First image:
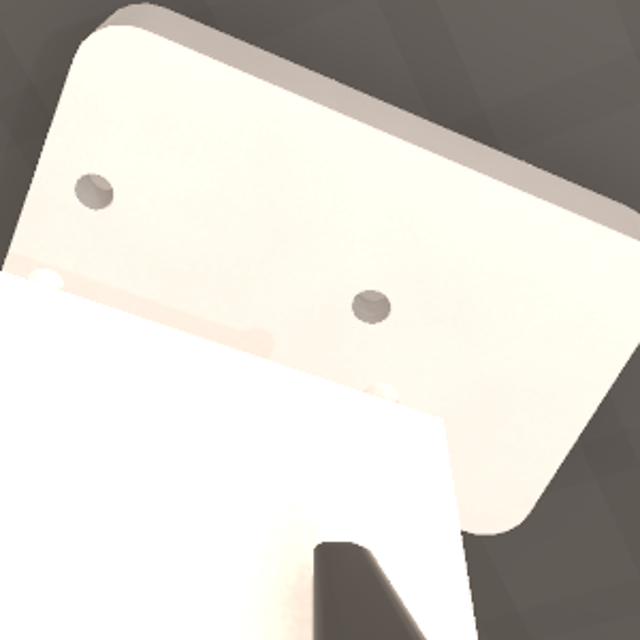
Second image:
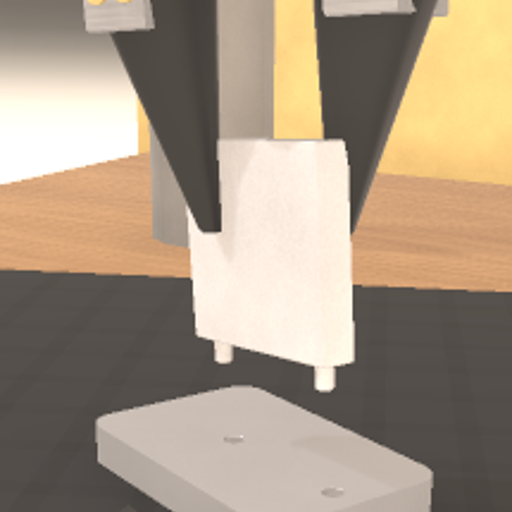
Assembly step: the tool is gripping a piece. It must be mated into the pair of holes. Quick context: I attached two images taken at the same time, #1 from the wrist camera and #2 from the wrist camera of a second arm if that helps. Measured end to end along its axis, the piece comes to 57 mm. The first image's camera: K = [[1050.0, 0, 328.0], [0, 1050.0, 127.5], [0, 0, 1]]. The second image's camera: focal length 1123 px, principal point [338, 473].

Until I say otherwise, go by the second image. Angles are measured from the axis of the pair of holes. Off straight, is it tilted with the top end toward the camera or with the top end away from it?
Top away
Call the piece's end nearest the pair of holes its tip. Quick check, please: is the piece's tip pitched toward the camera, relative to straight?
Yes
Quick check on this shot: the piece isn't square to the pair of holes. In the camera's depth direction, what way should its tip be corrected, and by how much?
Away from the camera, 5°
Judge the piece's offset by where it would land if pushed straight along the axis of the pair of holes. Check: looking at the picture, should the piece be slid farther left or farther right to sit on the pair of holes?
Farther right
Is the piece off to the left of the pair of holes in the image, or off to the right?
It's off to the left.
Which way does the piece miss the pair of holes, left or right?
left
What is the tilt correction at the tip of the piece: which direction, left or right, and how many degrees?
Left, 4°
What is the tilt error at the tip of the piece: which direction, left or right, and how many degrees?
Right, 4°
